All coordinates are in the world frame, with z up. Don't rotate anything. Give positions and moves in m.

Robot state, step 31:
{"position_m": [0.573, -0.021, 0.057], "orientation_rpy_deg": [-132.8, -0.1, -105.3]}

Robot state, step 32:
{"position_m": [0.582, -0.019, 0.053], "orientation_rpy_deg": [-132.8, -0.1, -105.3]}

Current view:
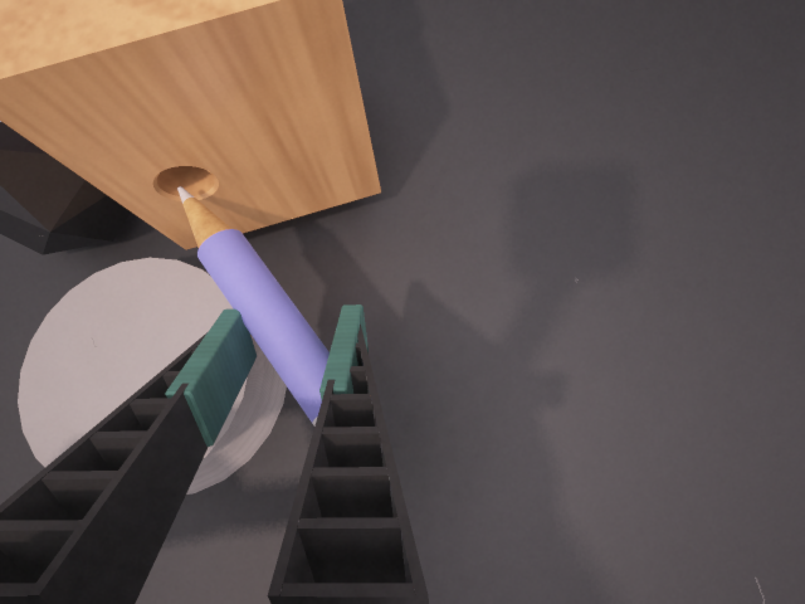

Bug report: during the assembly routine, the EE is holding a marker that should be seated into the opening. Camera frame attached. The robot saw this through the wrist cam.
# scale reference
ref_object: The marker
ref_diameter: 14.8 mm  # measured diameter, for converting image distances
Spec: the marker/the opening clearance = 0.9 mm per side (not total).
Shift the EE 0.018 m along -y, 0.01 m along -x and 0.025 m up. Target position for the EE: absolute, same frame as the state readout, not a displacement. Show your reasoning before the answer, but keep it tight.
Now at [0.582, -0.019, 0.053]
Move by [-0.010, -0.018, 0.025]
x: 0.582 - 0.010 = 0.572
y: -0.019 - 0.018 = -0.037
z: 0.053 + 0.025 = 0.078
Final answer: [0.572, -0.037, 0.078]
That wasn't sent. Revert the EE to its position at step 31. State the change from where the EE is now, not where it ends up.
[-0.009, -0.002, 0.004]
